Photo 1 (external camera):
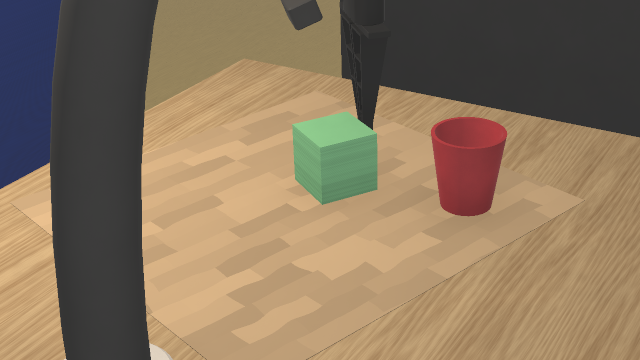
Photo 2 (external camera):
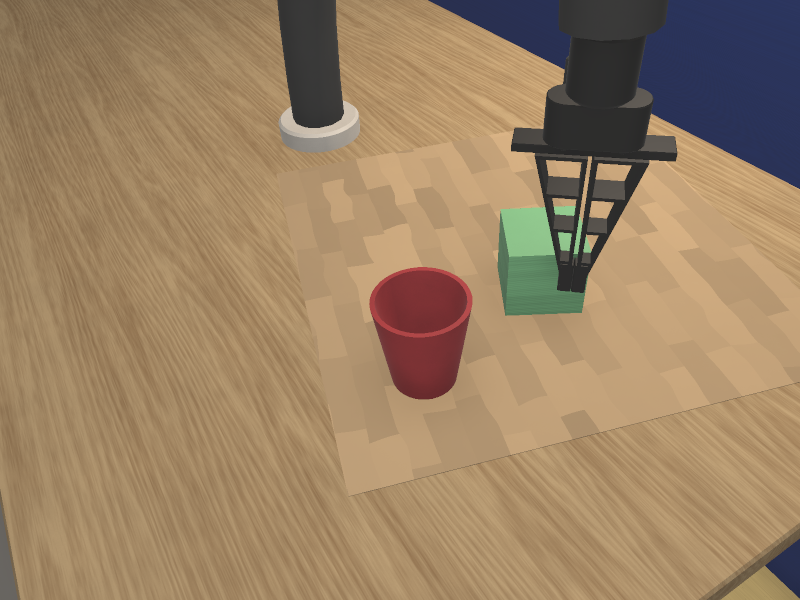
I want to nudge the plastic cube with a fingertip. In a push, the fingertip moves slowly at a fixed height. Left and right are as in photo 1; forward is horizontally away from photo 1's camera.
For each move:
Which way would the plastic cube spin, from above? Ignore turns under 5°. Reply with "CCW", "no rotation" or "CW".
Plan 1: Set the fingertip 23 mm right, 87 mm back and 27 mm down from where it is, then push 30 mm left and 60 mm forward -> CCW
